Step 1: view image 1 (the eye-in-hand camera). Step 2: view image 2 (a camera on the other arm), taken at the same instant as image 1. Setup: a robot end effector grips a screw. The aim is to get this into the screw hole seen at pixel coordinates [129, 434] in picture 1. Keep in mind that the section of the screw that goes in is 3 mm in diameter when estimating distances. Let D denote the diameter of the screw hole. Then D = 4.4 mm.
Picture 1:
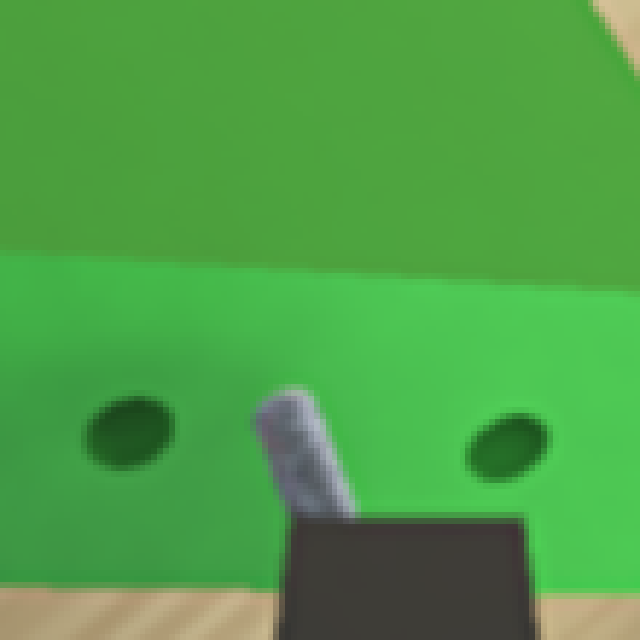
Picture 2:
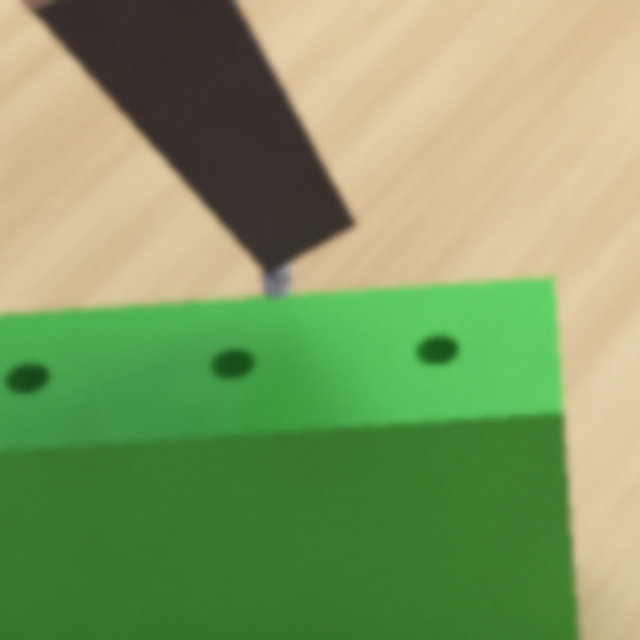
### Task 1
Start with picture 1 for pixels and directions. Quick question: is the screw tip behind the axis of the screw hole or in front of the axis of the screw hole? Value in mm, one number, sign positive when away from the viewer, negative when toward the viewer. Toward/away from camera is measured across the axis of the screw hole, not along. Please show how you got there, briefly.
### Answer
Picture 1: tip at (282, 411), screw hole at (129, 434)
Picture 2: tip at (277, 288), screw hole at (232, 364)
Let g be the gap along the axis, d the offset away from picture 1's camera, and s the offset to the right in picture 1
s ≈ 6.8 mm
In picture 1 it looks 1.5 mm out along the axis: 0.68 g + 0.73 d - 0.03 s = 1.5
In picture 2 it looks 6.5 mm out along the axis: 0.74 g - 0.62 d + 0.27 s = 6.5
Solving: g = 4.6 mm, d = -2.0 mm
Answer: -2.0
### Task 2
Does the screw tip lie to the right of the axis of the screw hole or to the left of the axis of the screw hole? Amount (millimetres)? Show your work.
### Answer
Tip at (282, 411), screw hole at (129, 434)
Gap along the axis ≈ 4.6 mm
Pushed straight in, it lands at (254, 347)
Its miss has a component of 148.5 px to the right
Scale that way ≈ 21.83 px/mm
Offset = 148.5 / 21.83 = 6.8 mm
Answer: 6.8 mm right
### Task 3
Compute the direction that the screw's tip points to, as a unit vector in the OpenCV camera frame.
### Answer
[-0.30, -0.80, 0.52]
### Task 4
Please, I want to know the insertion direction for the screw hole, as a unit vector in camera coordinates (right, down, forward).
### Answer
[-0.31, -0.71, 0.63]
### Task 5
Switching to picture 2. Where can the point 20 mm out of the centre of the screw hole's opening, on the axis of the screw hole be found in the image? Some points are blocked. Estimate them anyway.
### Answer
(204, 204)
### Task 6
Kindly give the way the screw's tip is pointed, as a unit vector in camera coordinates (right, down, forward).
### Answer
[-0.02, 0.63, 0.78]
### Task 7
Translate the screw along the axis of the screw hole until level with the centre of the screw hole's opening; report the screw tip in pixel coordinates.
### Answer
(283, 323)
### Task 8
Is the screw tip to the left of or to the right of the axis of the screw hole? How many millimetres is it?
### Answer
5.4 mm right
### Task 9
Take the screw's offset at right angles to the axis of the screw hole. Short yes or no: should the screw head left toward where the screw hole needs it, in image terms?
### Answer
Yes
